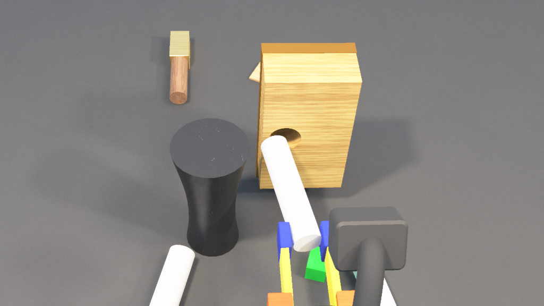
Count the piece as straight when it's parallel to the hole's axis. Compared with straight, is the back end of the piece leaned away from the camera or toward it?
Away from the camera
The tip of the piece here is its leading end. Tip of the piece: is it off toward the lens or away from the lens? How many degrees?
Toward the lens, 2°
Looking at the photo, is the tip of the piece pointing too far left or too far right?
It's pointing too far left.
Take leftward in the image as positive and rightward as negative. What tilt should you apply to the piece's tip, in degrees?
-11°
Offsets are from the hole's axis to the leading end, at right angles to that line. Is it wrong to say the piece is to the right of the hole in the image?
Yes
